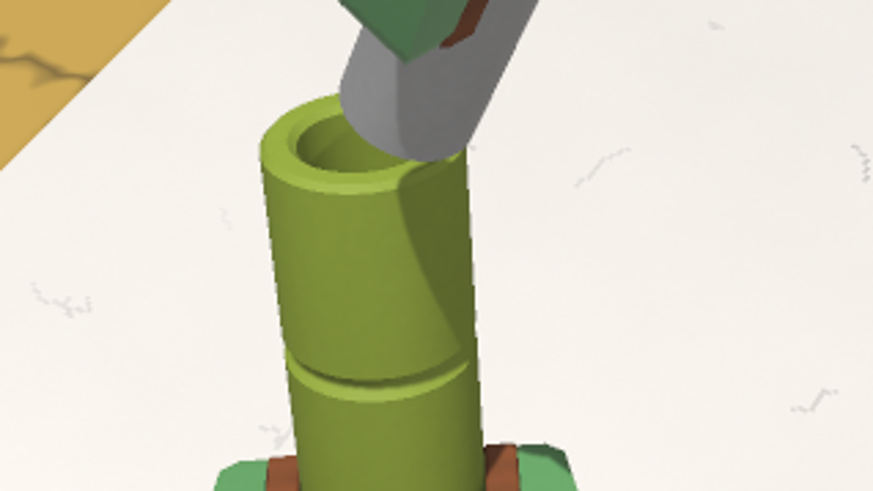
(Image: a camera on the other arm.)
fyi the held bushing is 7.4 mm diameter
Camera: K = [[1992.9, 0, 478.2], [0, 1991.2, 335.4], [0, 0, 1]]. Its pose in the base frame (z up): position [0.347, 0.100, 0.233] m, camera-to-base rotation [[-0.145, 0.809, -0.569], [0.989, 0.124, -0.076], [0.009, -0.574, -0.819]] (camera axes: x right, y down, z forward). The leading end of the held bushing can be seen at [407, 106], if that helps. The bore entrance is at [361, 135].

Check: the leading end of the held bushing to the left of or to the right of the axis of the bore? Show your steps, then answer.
Tip at [407, 106], bore at [361, 135]
Gap along the axis ≈ 7.7 mm
Pushed straight in, it lands at [417, 232]
Its miss has a component of 47.3 px to the right
Scale that way ≈ 17.85 px/mm
Offset = 47.3 / 17.85 = 2.6 mm
=> Right
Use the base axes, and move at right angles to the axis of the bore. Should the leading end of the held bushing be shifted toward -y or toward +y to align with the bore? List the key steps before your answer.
Move to the right ≈ -2.7 mm, along [-0.23, 0.97, 0.03]
Move away from the viewer ≈ 11.3 mm, along [-0.91, -0.21, -0.35]
y: -2.7 × 0.97 + 11.3 × -0.21 = -5.0 mm
=> -y
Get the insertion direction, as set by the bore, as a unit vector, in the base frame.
[0.33, 0.10, -0.94]
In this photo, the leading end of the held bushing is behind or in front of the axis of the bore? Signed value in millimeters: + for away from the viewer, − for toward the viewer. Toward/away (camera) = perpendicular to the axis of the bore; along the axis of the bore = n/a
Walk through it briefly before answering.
Tip at [407, 106], bore at [361, 135]
Gap along the axis ≈ 7.7 mm
Pushed straight in, it lands at [417, 232]
Its miss has a component of 101.4 px toward the viewer
Scale that way ≈ 8.95 px/mm
Offset = 101.4 / 8.95 = 11.3 mm
=> -11.3
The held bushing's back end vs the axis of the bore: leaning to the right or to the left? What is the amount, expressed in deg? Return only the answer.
19° right
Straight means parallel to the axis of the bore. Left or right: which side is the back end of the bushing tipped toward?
Right
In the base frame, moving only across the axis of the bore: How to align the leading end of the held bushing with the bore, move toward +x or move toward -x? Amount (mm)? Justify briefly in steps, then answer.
Move to the right ≈ -2.7 mm, along [-0.23, 0.97, 0.03]
Move away from the viewer ≈ 11.3 mm, along [-0.91, -0.21, -0.35]
x: -2.7 × -0.23 + 11.3 × -0.91 = -9.7 mm
=> 9.7 mm -x
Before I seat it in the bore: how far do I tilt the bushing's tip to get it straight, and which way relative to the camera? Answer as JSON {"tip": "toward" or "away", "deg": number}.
{"tip": "toward", "deg": 20}
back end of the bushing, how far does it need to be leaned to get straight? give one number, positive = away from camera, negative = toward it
+20°
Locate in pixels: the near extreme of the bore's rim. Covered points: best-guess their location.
[363, 168]
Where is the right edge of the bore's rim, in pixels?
[428, 130]
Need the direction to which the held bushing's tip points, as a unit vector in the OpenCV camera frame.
[-0.32, 0.57, 0.76]
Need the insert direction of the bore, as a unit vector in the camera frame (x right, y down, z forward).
[0.05, 0.82, 0.57]
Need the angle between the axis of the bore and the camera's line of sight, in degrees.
61
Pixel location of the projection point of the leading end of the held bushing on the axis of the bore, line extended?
[350, 15]
